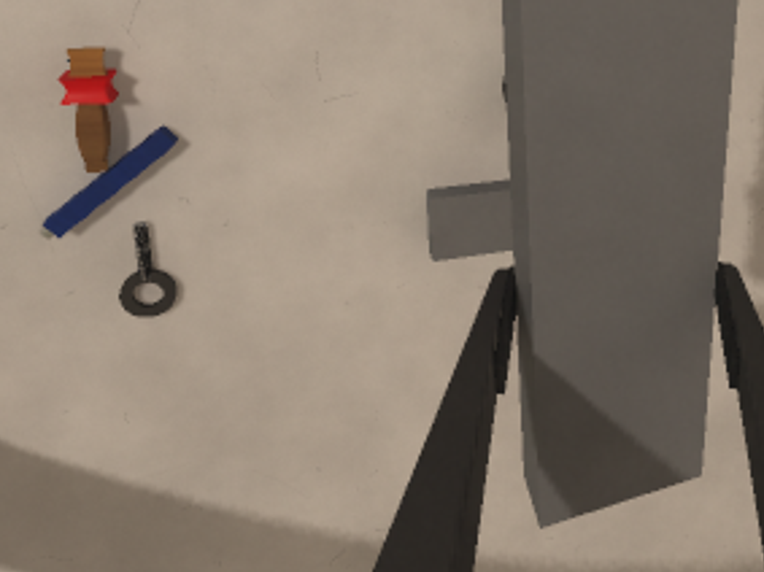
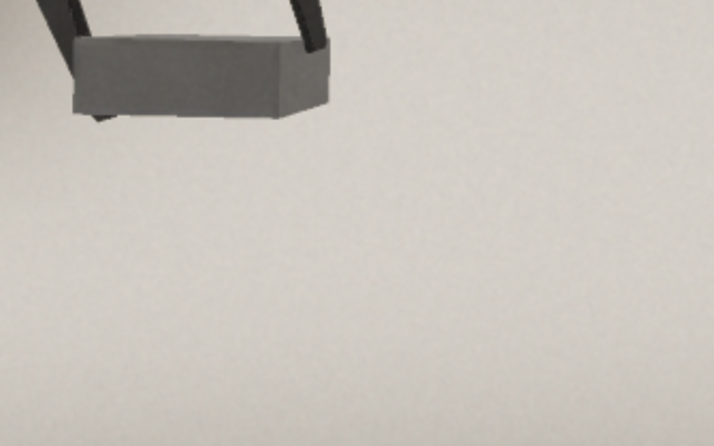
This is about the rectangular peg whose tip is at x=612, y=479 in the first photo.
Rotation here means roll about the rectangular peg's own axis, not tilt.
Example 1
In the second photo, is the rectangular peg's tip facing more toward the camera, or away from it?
Toward
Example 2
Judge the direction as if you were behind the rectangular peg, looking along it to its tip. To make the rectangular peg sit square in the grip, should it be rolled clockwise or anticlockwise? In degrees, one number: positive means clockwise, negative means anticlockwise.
19.3
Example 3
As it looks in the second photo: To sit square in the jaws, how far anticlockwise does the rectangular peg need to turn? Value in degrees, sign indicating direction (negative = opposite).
19.3
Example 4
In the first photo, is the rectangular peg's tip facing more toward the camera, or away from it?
Away
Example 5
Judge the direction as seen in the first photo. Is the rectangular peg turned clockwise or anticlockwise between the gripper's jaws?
Anticlockwise
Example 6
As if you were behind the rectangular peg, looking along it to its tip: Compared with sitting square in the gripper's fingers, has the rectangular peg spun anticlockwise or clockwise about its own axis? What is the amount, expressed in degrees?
Anticlockwise, 19.3°
